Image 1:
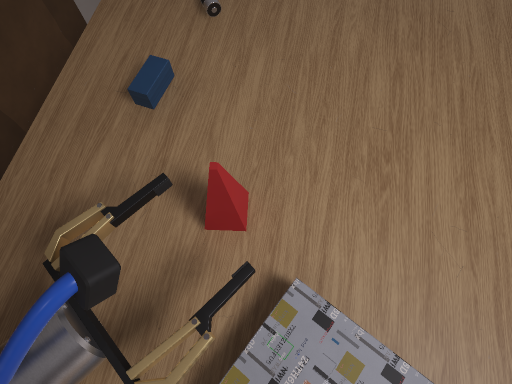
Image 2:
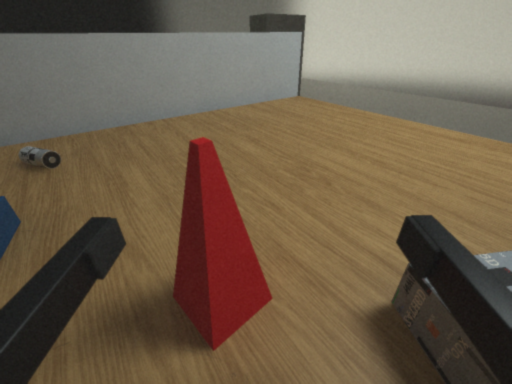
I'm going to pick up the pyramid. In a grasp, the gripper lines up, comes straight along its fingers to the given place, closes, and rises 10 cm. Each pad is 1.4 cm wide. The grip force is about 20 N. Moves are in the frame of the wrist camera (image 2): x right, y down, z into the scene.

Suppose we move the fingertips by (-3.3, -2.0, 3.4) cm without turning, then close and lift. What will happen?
It's held firmly, and lifts cleanly.

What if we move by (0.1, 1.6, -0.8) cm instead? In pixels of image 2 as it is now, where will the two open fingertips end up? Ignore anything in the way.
(112, 278) and (416, 277)

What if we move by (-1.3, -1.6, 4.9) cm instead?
(145, 190) and (330, 188)

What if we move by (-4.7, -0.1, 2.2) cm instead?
(48, 221) and (273, 220)

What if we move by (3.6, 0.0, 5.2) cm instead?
(227, 217) and (409, 216)
